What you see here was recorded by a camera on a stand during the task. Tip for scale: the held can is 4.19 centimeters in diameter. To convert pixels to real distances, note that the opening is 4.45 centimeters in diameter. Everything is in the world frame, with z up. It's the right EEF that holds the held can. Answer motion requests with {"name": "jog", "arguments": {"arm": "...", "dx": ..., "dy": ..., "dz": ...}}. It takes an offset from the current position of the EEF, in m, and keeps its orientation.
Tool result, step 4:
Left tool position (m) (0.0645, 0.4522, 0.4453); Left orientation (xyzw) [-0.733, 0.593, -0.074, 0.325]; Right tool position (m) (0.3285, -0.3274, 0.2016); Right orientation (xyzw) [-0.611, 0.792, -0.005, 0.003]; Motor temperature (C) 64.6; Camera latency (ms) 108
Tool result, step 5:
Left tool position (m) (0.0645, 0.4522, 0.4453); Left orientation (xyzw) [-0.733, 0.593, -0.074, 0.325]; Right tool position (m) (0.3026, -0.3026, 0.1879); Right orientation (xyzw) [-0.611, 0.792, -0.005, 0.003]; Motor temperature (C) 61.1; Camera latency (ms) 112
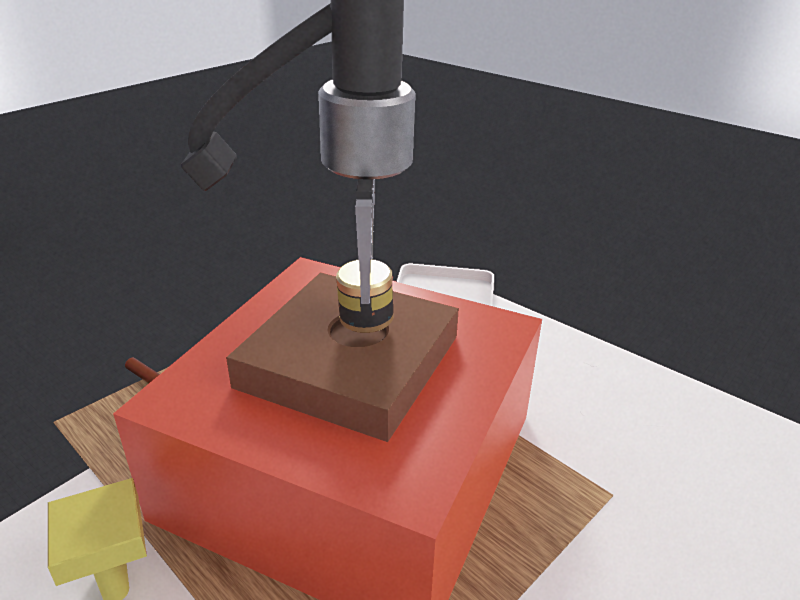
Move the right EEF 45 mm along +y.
{"name": "jog", "arguments": {"arm": "right", "dx": 0.0000, "dy": 0.0450, "dz": 0.0000}}
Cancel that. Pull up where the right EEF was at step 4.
(0.3285, -0.3274, 0.2016)
